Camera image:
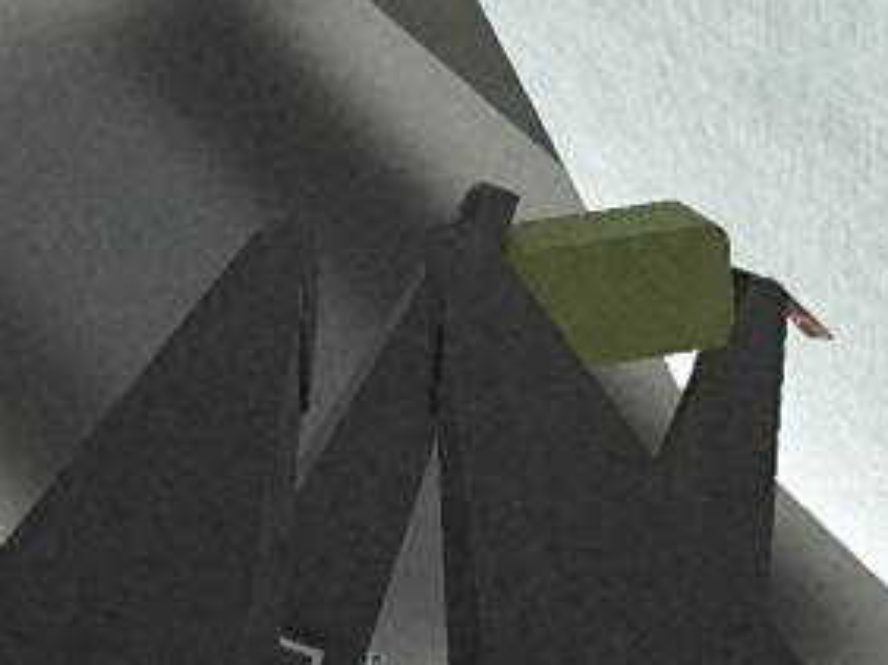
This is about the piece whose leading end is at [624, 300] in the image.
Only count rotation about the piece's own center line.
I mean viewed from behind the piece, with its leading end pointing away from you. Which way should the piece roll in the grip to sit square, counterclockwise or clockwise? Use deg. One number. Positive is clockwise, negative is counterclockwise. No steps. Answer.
-25.8
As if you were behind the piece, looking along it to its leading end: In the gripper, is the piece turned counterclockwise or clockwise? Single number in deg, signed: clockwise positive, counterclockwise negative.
+25.8
